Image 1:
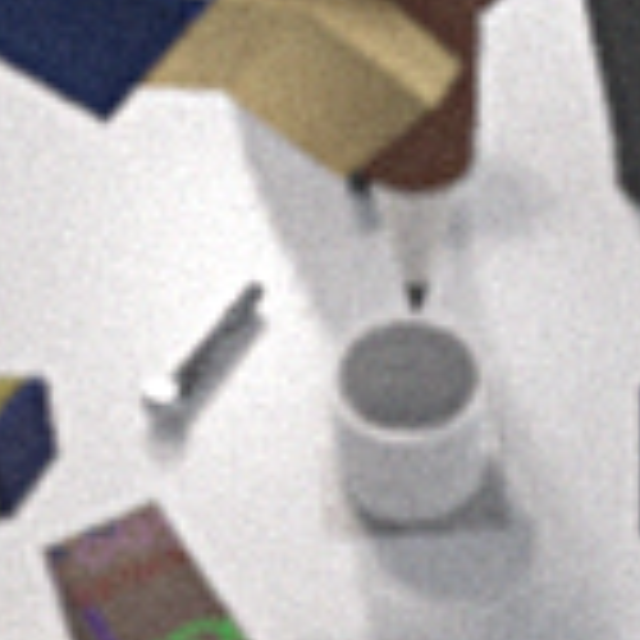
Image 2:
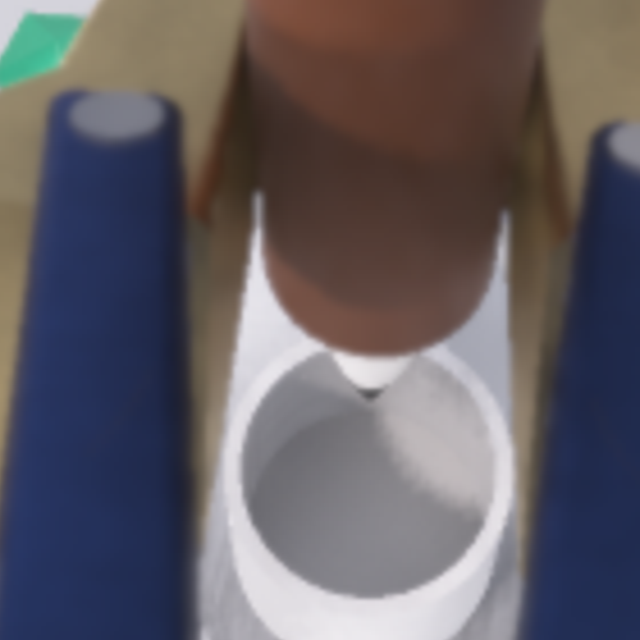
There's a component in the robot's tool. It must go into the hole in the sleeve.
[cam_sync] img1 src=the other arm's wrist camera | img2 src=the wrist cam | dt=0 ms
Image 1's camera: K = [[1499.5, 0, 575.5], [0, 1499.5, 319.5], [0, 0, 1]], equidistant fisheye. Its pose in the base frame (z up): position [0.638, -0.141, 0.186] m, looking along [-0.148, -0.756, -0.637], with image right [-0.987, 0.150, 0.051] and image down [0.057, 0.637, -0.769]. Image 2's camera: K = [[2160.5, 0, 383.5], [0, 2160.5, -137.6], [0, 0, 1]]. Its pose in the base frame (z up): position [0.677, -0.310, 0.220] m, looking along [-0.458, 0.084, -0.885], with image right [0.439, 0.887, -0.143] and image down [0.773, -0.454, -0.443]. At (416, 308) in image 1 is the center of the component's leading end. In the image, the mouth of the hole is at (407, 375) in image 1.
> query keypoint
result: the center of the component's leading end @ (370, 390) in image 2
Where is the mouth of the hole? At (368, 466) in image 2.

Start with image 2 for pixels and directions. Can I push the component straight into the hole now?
Yes. It's lined up and straight, so guide it straight in.
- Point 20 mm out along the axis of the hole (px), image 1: (406, 293)
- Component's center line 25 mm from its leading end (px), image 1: (416, 192)
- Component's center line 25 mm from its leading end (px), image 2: (376, 283)
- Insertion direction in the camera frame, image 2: [-0.02, 0.52, 0.85]
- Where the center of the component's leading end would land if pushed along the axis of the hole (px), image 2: (366, 449)
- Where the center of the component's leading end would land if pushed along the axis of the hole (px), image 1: (416, 377)

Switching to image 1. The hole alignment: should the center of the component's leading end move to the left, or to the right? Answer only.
Left

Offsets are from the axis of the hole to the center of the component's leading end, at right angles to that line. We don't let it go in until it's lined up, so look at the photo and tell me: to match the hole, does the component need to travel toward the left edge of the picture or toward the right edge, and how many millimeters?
Toward the left edge, 1.5 mm
